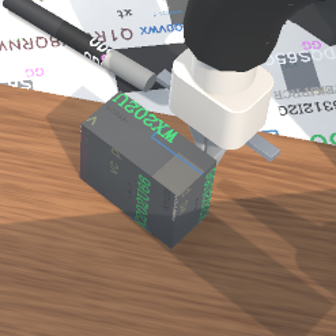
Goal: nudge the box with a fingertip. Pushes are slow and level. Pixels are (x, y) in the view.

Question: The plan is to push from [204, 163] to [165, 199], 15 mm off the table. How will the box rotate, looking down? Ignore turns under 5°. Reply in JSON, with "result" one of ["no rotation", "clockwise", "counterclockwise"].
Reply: {"result": "clockwise"}
